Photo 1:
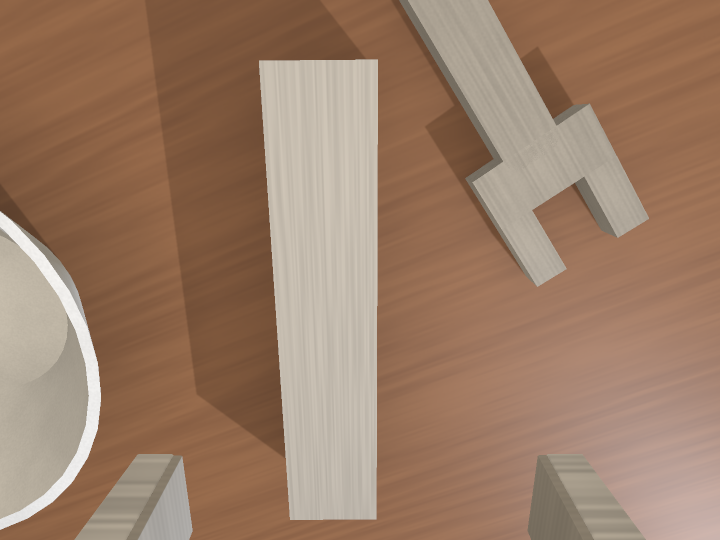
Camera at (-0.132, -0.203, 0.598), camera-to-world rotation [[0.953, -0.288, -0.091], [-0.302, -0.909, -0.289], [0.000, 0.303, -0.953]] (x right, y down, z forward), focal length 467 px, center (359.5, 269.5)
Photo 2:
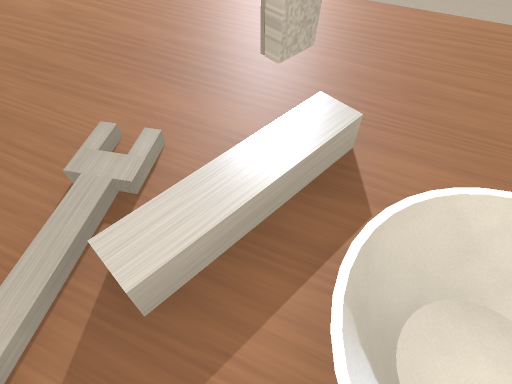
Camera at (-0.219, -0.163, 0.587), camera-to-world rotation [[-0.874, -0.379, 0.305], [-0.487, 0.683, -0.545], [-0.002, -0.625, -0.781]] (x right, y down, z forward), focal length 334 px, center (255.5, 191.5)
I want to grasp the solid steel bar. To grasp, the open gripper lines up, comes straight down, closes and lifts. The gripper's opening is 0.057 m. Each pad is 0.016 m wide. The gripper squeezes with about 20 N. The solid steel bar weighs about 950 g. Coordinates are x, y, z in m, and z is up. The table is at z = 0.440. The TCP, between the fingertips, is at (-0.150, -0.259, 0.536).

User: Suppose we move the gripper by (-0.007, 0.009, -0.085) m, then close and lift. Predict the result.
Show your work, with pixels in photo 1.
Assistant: Open fingertips: (246, 284) and (416, 284)
Their height above the table: 0.010 m
Way in: clear.
The fingers overlap it by 0.016 m from their tips.
Width at the pads: 0.031 m
Once gripped, the pads press on it head-on.
Weight: about 950 g
Center of mass: (329, 310), 0.008 m horizontally from the middle of where it's gripped
The pads can hold that.
Answer: It's held firmly, and lifts cleanly.

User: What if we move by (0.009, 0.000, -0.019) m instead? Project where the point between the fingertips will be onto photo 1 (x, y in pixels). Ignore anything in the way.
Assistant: (401, 411)

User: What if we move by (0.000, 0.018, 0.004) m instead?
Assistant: (323, 420)

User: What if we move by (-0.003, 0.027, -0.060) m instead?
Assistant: (321, 252)
